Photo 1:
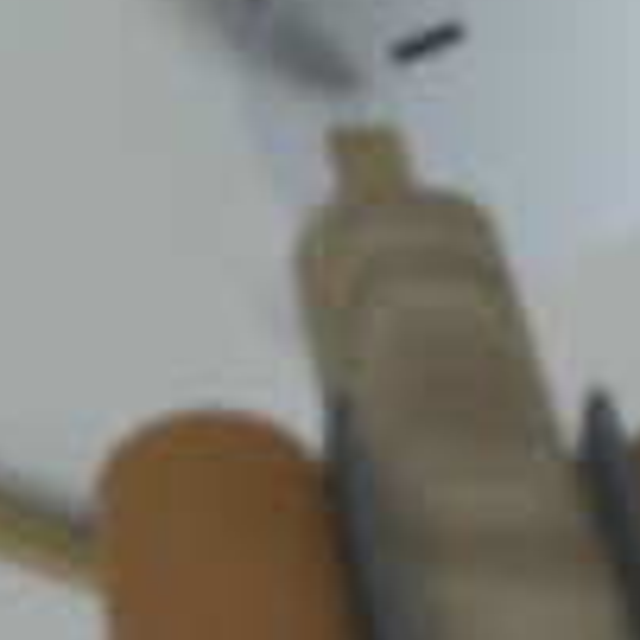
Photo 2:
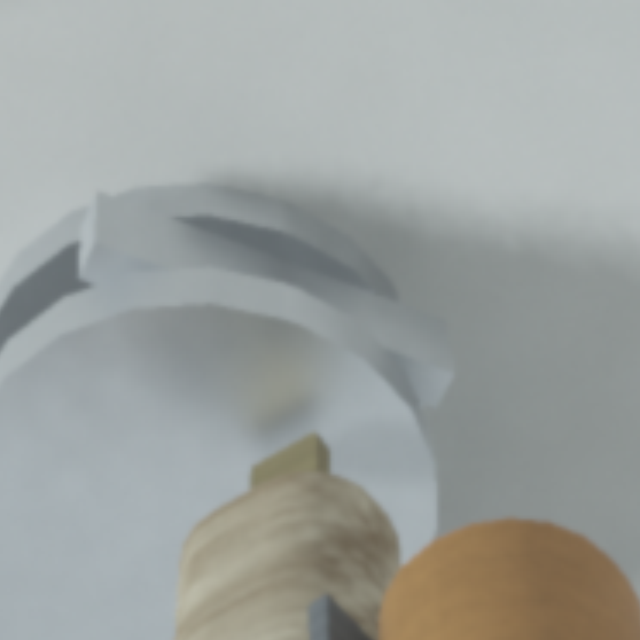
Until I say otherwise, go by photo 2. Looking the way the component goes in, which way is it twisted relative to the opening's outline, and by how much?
Clockwise, 33°

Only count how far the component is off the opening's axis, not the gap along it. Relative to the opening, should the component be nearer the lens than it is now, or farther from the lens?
Farther

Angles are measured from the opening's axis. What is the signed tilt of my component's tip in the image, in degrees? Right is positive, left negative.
2°

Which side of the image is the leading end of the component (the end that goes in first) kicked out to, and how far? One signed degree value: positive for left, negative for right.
-2°
